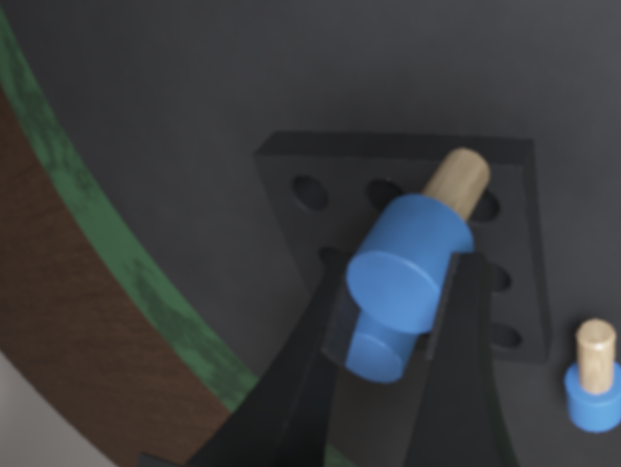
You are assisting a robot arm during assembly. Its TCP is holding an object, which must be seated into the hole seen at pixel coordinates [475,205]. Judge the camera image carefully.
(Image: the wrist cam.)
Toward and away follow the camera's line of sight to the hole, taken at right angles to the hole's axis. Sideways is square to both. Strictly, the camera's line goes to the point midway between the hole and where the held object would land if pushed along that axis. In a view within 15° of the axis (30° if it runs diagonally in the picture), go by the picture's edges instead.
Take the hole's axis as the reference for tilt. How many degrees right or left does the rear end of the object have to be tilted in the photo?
2.0° right.
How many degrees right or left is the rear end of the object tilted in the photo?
2.0° left.
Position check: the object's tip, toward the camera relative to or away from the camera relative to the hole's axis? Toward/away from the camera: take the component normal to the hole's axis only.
toward
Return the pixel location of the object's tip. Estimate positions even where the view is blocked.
[467, 168]
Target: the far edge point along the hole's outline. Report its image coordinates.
[467, 221]
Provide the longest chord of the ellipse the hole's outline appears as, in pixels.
48 px
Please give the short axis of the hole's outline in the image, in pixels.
36 px
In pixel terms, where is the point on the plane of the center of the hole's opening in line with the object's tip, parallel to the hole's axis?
[469, 164]
